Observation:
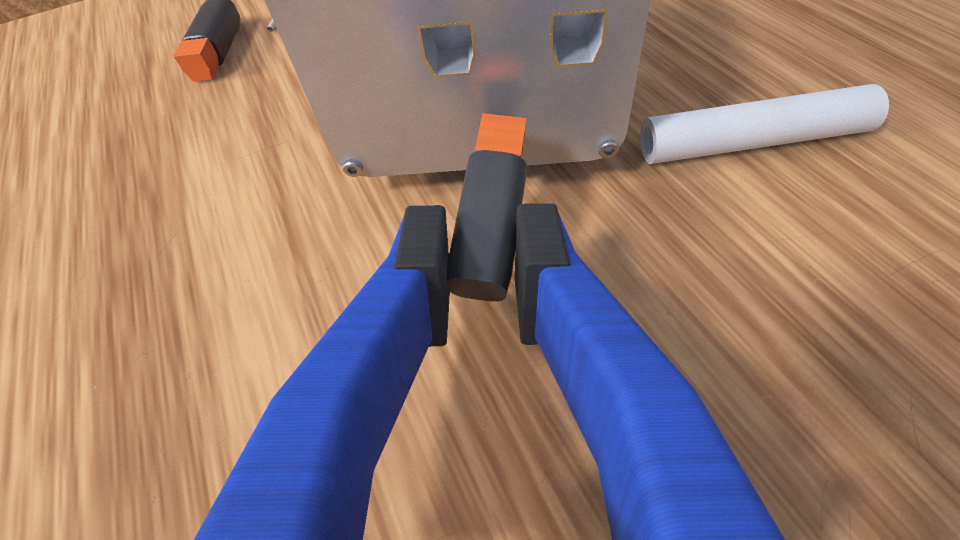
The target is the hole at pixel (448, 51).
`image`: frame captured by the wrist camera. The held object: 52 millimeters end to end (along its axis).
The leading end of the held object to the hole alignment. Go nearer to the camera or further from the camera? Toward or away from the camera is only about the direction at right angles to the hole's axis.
Nearer

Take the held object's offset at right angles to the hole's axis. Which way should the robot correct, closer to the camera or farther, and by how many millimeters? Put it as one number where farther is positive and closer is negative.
-21 mm

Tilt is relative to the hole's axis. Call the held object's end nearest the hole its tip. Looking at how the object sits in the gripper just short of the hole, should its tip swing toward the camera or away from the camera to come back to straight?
Its tip should swing 13° away from the camera.

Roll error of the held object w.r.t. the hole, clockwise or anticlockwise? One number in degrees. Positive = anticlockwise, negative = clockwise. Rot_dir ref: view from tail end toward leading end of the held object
-5

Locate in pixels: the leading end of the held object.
[504, 130]

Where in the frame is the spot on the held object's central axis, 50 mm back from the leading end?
[477, 283]

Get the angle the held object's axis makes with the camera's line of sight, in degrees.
52 degrees

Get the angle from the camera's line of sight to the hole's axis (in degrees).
31 degrees

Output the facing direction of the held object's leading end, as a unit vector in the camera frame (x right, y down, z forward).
[0.15, -0.91, 0.39]

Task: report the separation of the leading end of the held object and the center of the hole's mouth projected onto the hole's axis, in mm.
8 mm

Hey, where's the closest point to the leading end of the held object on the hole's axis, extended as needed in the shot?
[447, 67]

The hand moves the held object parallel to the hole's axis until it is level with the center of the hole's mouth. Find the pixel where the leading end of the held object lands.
[503, 113]
